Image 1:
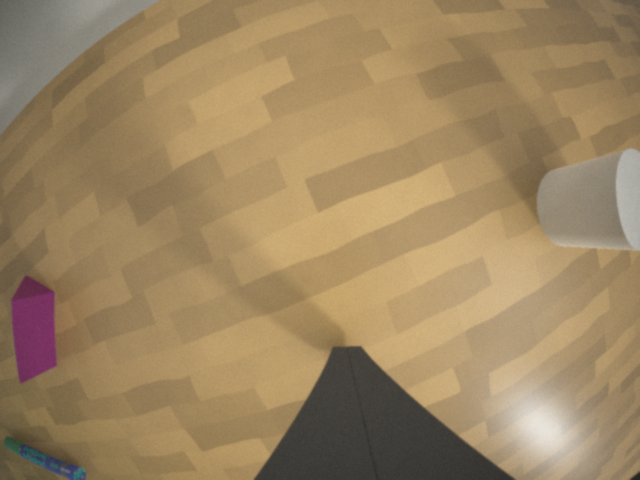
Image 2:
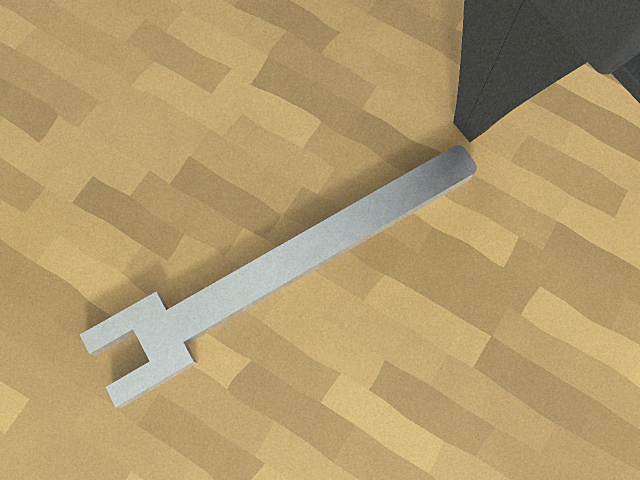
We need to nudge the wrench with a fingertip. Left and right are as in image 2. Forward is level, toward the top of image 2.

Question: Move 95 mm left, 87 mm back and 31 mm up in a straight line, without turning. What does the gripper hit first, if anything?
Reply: The wrench
